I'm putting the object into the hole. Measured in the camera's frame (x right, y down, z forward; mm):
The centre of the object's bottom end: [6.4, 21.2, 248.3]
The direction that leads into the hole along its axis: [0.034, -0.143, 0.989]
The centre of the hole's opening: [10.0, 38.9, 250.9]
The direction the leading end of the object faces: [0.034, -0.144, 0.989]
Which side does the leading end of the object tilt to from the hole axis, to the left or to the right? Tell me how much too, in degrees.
0°

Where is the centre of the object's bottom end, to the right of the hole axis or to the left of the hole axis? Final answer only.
Left

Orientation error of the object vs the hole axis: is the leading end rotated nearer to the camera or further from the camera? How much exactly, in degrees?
0°

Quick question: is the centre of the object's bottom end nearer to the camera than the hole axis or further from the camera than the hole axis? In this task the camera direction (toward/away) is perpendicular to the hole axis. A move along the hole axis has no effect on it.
Nearer
